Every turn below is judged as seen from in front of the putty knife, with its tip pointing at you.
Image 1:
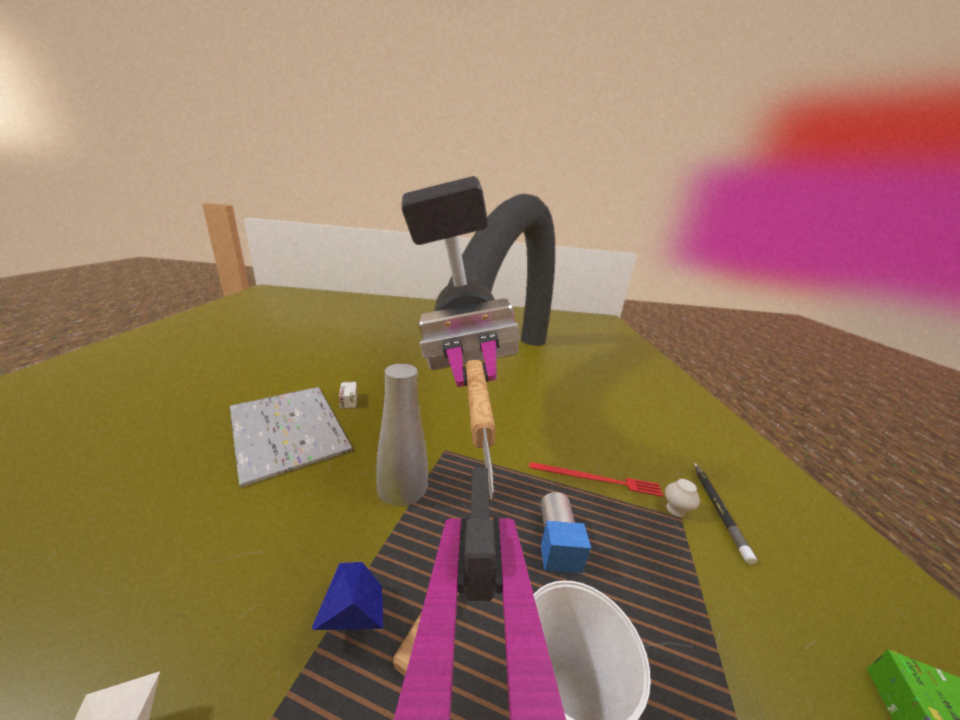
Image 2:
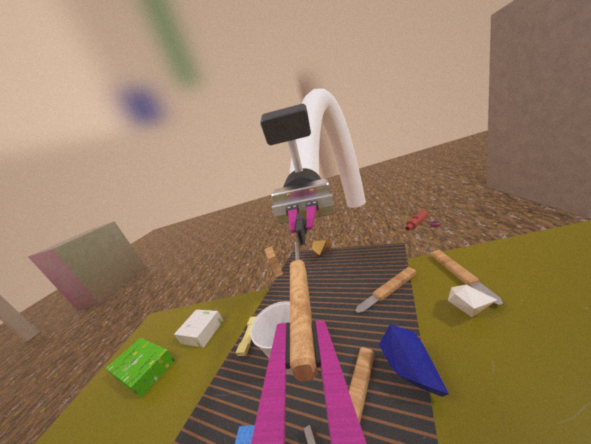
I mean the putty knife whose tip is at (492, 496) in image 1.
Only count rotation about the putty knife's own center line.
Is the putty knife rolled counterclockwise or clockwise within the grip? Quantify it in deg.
10° clockwise
